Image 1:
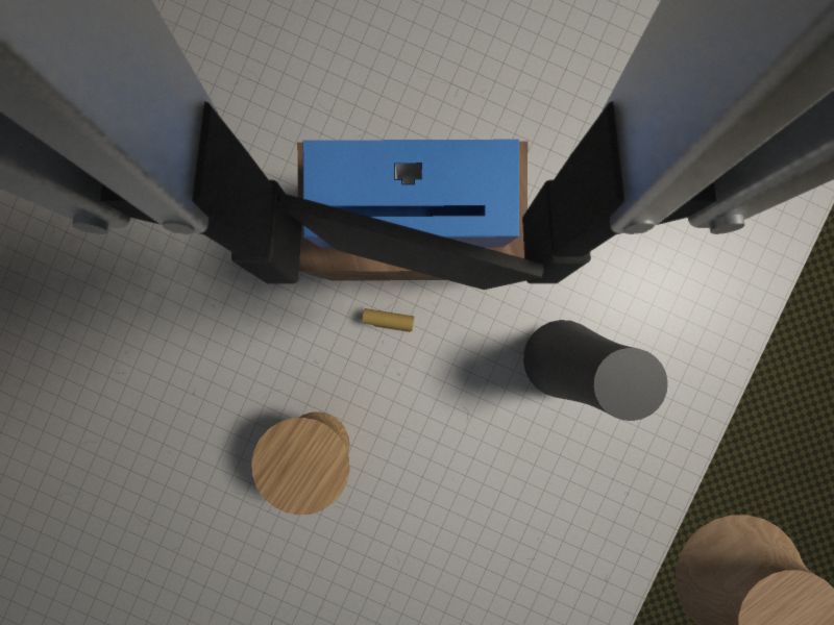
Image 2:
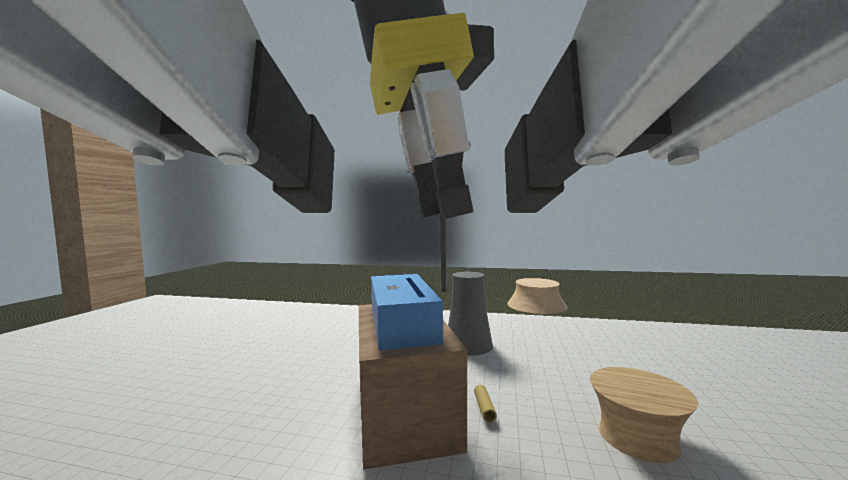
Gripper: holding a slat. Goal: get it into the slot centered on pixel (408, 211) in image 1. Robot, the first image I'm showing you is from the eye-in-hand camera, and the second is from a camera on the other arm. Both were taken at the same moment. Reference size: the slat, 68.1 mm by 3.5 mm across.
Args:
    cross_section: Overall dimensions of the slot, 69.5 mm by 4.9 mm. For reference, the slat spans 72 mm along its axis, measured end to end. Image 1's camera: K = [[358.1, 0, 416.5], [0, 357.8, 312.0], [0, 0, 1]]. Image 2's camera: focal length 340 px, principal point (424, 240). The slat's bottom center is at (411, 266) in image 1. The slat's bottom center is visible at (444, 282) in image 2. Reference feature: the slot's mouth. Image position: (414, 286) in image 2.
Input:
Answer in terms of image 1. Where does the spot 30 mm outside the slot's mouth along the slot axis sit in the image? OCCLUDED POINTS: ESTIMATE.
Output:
(405, 189)
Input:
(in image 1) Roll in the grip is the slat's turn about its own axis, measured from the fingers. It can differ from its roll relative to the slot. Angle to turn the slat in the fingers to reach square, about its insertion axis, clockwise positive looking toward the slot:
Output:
-15°
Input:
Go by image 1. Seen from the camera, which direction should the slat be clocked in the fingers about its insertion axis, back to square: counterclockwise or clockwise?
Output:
counterclockwise
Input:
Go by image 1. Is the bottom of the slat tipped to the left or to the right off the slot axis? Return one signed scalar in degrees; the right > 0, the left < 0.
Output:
-1
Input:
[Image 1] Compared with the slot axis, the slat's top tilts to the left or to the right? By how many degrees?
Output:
Right, 1°
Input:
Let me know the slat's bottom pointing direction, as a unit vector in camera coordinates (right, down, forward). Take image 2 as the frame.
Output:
[0.02, 1.00, 0.07]
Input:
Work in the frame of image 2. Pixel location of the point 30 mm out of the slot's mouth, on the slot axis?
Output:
(413, 248)
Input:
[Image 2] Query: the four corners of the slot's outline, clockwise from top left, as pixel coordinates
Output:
(405, 277), (410, 277), (425, 297), (419, 297)
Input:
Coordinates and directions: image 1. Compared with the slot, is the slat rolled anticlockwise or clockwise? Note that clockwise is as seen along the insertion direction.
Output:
Clockwise
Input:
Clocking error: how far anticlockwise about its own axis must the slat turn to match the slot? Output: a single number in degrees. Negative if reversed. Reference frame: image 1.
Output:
+15
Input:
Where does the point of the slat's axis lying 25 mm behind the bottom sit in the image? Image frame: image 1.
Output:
(411, 259)
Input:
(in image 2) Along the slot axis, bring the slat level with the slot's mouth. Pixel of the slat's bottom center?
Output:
(444, 284)
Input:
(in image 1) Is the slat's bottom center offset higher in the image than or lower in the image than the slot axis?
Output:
Lower
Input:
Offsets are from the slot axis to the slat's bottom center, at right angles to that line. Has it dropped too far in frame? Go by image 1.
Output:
Yes
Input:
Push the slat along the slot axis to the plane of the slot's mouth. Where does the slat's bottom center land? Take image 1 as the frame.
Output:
(411, 266)
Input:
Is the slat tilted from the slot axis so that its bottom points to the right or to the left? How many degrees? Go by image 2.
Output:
0°
